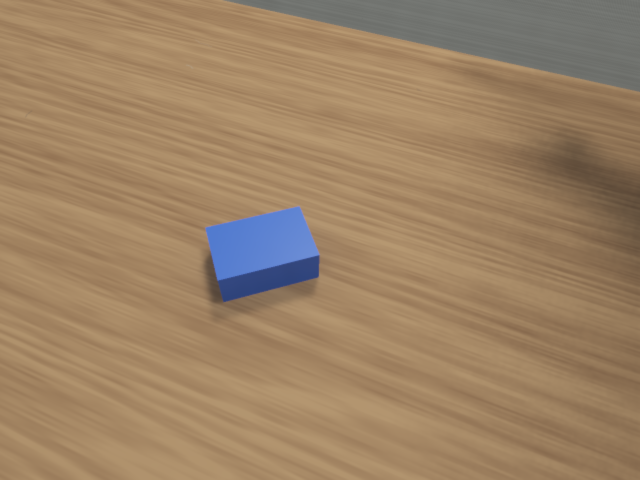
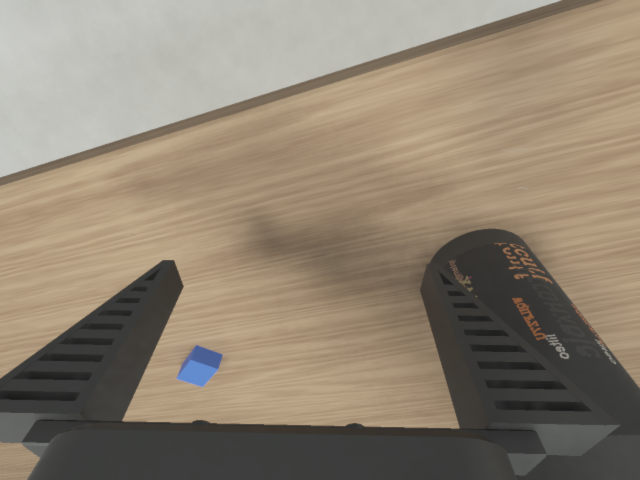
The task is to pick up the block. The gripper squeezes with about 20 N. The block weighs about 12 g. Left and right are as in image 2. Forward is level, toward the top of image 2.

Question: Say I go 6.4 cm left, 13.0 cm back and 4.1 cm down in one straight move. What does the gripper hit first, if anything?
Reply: Nothing
